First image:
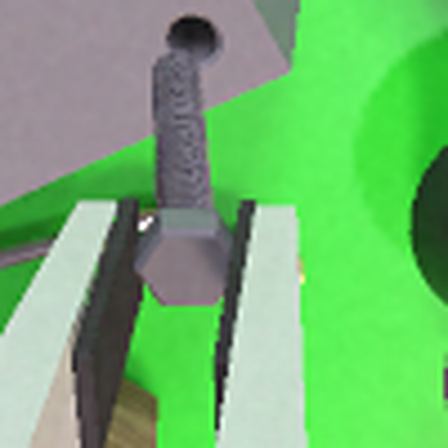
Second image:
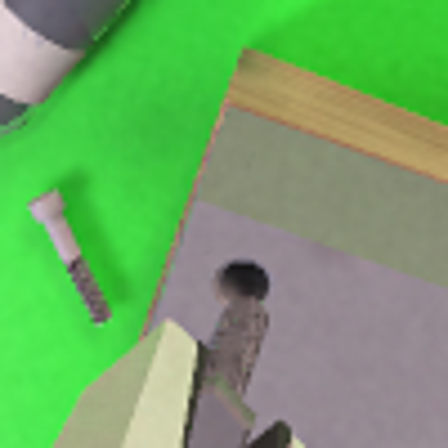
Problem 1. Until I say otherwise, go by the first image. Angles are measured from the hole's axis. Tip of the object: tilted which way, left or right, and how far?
10° to the left
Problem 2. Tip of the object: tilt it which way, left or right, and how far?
10° to the right
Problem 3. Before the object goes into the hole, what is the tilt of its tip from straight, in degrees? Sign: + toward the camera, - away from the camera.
+3°
